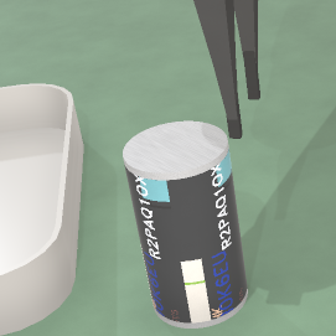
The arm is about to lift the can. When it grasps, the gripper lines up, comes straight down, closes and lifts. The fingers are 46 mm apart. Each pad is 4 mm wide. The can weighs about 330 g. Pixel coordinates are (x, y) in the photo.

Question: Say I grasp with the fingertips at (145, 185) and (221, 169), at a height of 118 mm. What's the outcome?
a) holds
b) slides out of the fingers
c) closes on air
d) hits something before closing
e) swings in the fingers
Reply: b
